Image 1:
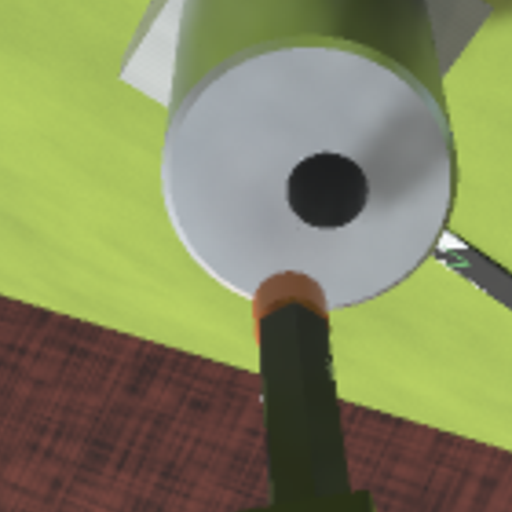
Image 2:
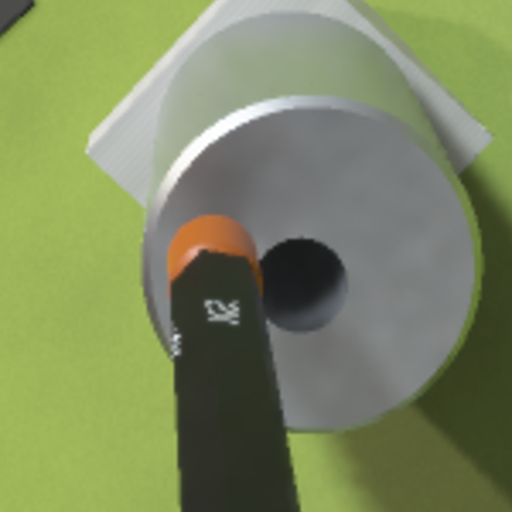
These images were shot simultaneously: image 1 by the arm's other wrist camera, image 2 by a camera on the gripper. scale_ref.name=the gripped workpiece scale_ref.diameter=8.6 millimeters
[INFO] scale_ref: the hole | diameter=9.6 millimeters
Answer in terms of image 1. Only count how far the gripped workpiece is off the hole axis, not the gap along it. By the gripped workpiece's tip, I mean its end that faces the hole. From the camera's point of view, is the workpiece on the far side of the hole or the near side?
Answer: The far side

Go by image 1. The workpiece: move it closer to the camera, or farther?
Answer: Closer

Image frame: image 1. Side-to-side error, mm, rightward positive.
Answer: -4.8 mm

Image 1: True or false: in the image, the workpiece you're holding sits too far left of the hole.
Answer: True

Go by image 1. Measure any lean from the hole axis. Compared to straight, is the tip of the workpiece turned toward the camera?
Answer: No

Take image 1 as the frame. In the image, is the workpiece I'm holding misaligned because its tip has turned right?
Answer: No

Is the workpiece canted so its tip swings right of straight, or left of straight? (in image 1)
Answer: Left

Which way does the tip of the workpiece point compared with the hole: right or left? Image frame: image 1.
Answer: Left
